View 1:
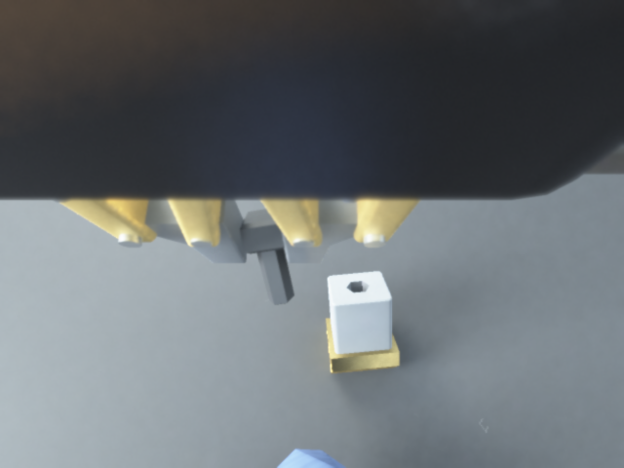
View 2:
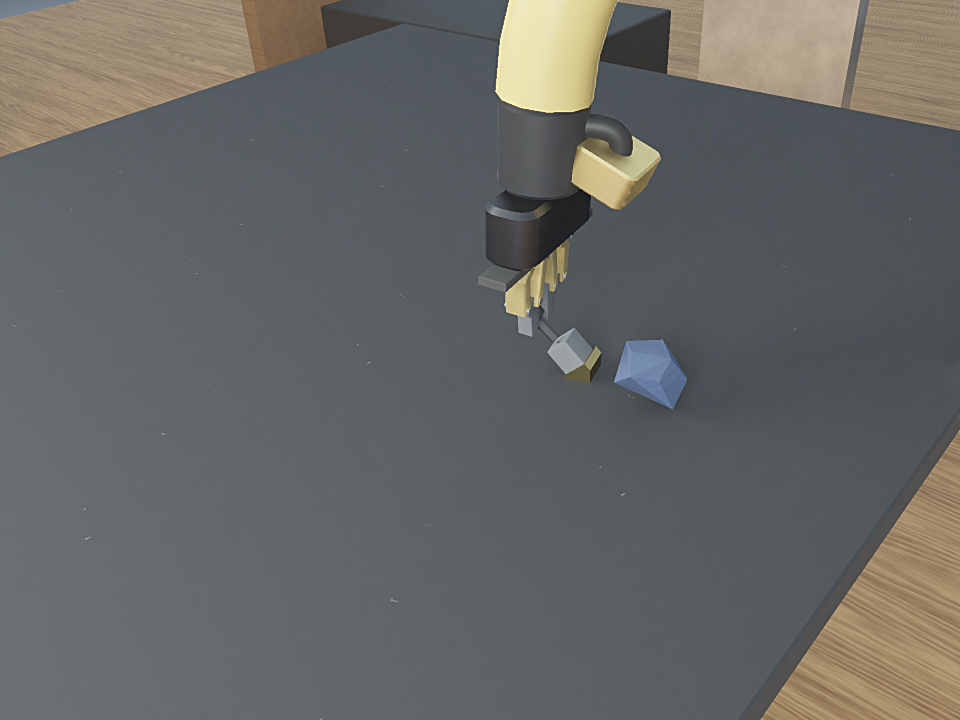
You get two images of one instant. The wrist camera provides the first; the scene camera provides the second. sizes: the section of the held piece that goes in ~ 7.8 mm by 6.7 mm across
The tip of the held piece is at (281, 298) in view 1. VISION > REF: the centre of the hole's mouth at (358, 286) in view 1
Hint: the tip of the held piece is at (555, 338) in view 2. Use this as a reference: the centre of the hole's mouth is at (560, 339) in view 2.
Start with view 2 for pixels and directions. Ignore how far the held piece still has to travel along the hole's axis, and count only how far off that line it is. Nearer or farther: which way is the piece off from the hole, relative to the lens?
Nearer
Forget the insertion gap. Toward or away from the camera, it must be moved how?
Away from the camera
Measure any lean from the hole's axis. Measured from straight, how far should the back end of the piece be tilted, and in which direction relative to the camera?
3.8°, away from the camera
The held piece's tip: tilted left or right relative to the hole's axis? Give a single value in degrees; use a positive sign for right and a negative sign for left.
+3.0
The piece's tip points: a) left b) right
b
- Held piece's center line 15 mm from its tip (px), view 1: (271, 253)
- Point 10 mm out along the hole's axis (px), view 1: (357, 261)
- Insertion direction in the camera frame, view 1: [0.08, 0.91, 0.41]
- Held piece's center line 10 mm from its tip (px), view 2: (545, 327)
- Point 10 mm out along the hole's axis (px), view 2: (551, 329)
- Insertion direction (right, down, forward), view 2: [0.65, 0.74, 0.17]
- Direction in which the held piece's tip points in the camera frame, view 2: [0.68, 0.69, 0.23]
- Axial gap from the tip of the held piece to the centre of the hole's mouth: 9 mm
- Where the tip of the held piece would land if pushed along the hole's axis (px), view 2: (564, 348)
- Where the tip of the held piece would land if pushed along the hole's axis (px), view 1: (285, 324)
